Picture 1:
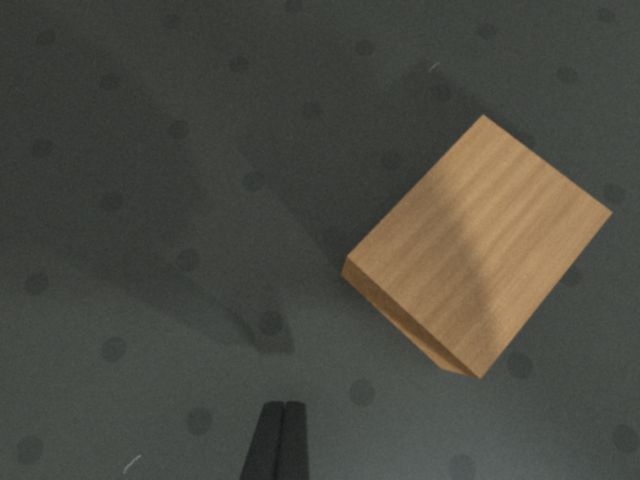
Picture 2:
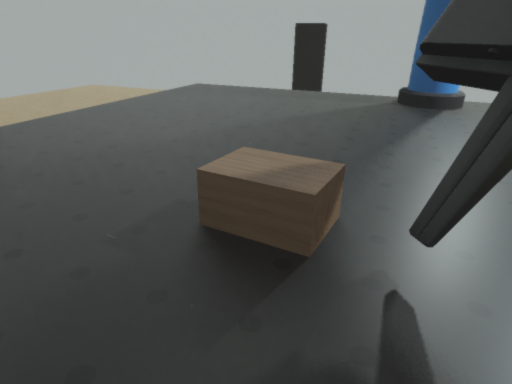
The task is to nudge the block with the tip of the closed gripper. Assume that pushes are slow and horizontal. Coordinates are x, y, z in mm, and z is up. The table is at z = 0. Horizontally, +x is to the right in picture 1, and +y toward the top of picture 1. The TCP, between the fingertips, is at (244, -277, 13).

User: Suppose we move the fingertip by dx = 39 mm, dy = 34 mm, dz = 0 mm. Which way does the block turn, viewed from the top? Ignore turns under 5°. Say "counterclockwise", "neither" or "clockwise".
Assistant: neither
